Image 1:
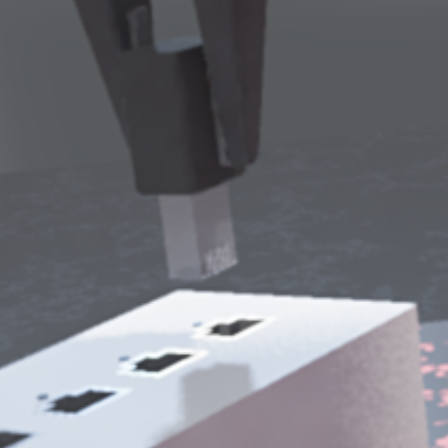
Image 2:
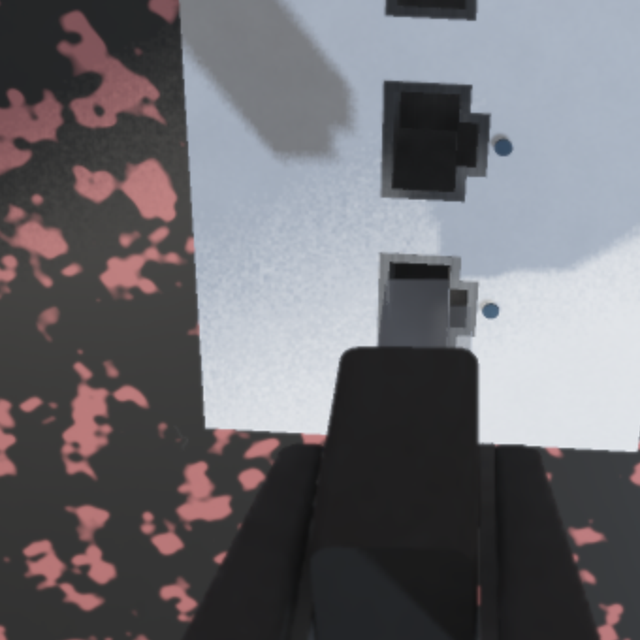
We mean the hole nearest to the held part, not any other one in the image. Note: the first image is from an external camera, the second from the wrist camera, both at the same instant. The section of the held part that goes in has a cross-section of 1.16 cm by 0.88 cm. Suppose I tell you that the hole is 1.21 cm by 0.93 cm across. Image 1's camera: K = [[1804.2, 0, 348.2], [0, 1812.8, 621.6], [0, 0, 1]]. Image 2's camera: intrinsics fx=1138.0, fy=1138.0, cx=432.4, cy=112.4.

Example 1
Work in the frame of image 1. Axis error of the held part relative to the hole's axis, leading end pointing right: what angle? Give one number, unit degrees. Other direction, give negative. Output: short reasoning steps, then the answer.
Leading end at [203, 270]
30 mm back along its center line: [180, 94]
If it were straight, that would be at [179, 94]
The difference has a component of 0.8 px right
At about 5.93 px/mm, that's 0.8 / 5.93 = 0.1 mm
Its rear end leans asin(0.1 / 30) = 0° that way
So: 0

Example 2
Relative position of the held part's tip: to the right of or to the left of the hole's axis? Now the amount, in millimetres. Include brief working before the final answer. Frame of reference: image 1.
Leading end at [203, 270], hole at [235, 327]
Gap along the axis ≈ 12.0 mm
Pushed straight in, it lands at [212, 337]
Its miss has a component of 23.9 px left
Scale that way ≈ 5.57 px/mm
Offset = 23.9 / 5.57 = 4.3 mm
So: 4.3 mm left

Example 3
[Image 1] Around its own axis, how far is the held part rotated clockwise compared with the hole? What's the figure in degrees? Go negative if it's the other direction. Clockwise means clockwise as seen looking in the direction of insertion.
-4

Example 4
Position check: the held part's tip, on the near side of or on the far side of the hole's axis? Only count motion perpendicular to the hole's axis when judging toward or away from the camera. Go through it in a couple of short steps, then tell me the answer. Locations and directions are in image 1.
Image 1: leading end at [203, 270], hole at [235, 327]
Image 2: leading end at [419, 324], hole at [418, 306]
Let g be the gap along the axis, d the offset away from image 1's camera, and s the offset to the right in image 1
s ≈ -4.3 mm
In image 1 it looks 10.4 mm out along the axis: 0.97 g + 0.25 d = 10.4
In image 2 it looks 0.3 mm across the axis (right is positive): 0.63 d - 0.78 s = 0.3
Solving: g = 12.0 mm, d = -4.8 mm
So: Near side
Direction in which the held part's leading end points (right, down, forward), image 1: [0.10, 0.91, 0.41]
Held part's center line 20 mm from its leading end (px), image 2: [408, 459]
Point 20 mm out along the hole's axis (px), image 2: [409, 422]
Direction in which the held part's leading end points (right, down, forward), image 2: [0.04, -0.44, 0.90]
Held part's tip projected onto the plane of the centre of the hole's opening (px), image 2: [424, 260]

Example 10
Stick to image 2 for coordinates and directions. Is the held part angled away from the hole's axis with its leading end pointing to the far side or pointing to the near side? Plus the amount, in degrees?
0 degrees

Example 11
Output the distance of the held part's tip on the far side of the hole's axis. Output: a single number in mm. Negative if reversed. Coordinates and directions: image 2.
-6.5

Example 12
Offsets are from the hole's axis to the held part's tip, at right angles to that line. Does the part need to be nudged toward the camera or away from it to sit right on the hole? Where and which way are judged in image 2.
Away from it
